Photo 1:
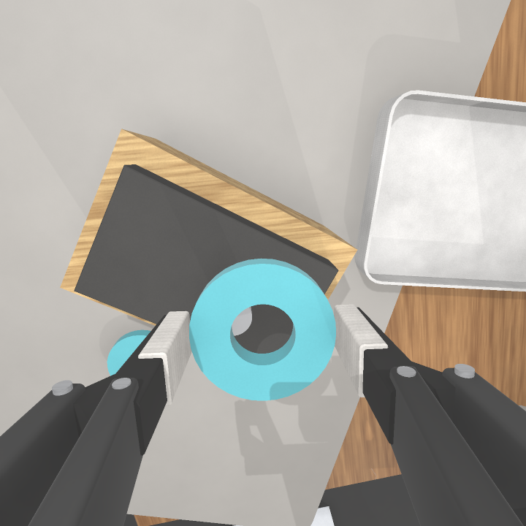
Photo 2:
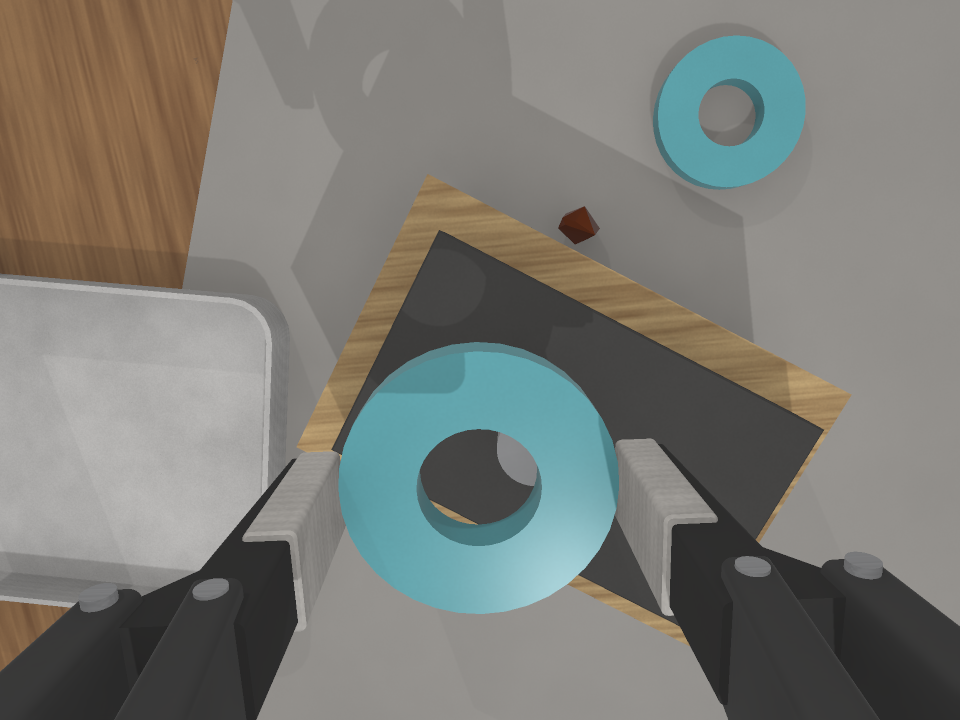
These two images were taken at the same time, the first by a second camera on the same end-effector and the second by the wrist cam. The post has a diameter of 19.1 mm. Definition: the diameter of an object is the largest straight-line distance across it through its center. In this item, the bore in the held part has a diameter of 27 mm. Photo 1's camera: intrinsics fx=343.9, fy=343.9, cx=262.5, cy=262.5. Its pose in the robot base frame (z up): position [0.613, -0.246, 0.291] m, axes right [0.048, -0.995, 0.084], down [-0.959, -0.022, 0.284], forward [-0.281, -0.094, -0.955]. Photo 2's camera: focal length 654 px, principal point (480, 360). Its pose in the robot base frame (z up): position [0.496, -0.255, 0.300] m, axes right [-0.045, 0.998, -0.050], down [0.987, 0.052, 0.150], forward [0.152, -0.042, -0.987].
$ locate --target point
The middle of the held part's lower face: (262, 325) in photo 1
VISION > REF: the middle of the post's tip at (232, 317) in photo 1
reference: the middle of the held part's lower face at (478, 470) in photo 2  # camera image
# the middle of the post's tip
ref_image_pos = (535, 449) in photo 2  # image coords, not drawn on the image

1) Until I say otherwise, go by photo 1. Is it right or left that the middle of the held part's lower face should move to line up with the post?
left

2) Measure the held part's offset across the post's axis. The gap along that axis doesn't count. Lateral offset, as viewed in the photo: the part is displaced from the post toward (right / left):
Right

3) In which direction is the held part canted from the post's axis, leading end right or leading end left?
right

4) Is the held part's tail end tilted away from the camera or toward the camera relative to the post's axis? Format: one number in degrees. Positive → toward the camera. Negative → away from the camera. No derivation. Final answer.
4

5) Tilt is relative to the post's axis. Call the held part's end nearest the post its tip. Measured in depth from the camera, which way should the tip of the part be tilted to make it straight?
Toward the camera

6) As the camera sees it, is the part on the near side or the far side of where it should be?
the near side

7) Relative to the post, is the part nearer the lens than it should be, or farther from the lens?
Nearer

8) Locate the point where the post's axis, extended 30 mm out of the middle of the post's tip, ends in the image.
(231, 351)

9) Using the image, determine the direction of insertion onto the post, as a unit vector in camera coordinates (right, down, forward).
[-0.08, -0.28, 0.96]

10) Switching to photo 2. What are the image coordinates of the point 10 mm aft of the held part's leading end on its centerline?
(479, 488)

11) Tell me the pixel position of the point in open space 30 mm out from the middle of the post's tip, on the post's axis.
(540, 491)

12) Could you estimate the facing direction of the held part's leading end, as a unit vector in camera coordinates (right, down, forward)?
[-0.02, -0.22, 0.98]

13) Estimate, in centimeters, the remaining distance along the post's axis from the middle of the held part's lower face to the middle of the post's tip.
1.23 cm

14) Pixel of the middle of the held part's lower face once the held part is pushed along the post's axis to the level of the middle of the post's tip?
(481, 454)

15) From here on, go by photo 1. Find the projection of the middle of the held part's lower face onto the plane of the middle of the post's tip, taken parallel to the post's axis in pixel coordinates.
(260, 313)

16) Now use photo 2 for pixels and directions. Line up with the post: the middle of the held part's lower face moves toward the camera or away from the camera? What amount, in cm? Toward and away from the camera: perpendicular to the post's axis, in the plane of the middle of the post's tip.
toward, 0.19 cm
